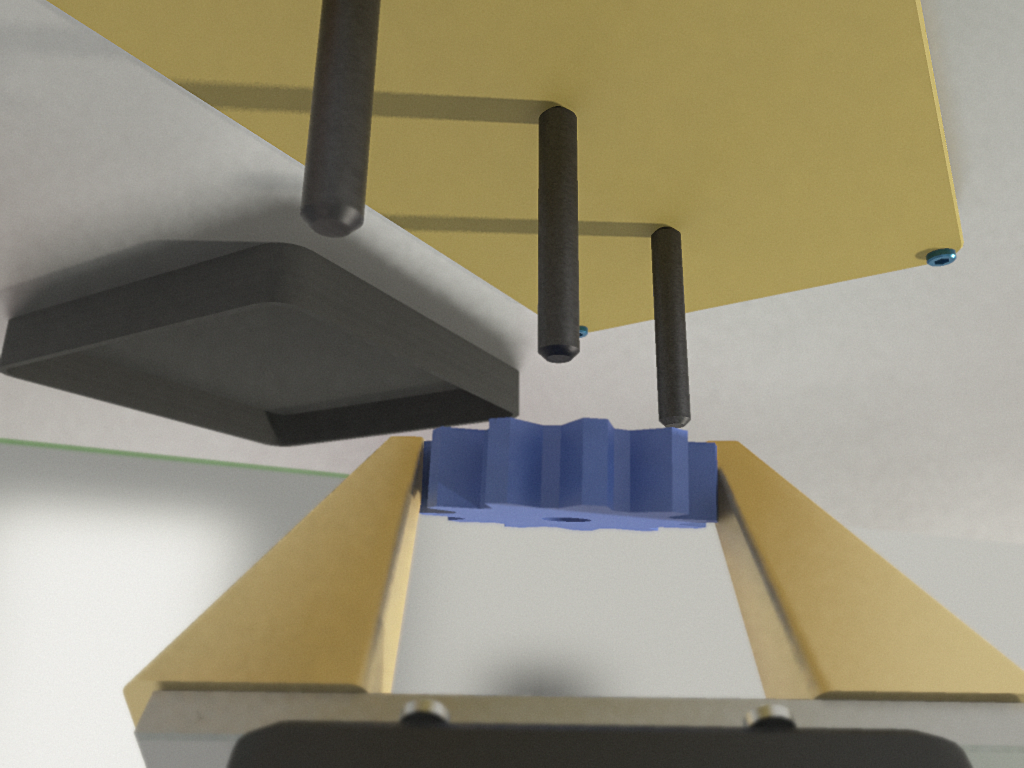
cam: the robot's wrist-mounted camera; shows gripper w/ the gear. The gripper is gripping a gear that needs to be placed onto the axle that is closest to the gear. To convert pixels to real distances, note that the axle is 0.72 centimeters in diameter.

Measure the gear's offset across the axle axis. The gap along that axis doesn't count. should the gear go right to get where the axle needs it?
no
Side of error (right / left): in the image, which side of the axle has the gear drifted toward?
Right
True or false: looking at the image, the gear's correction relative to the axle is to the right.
False
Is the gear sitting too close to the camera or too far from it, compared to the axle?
Too far
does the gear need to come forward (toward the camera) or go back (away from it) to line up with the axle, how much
forward, 3 mm
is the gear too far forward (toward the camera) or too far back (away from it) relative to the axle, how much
too far back, 3 mm
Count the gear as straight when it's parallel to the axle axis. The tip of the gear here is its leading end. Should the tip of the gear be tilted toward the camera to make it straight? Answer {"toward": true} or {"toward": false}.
{"toward": false}
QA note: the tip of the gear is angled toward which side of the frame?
Right
